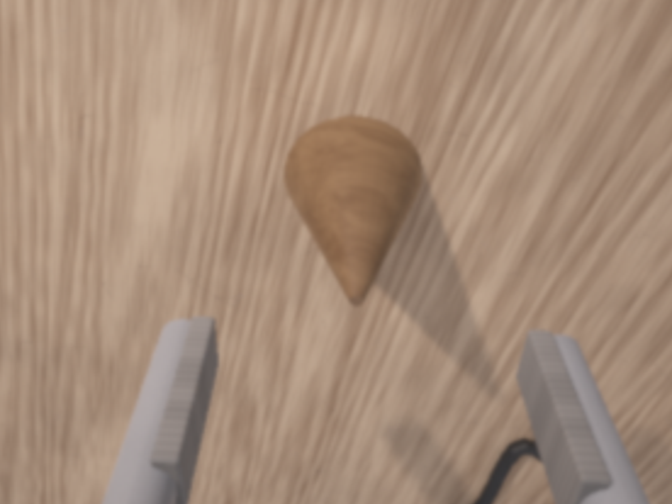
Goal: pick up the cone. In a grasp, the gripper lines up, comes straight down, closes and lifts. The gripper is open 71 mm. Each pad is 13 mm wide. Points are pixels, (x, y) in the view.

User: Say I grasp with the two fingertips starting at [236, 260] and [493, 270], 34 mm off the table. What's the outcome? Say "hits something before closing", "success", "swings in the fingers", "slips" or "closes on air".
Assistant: success
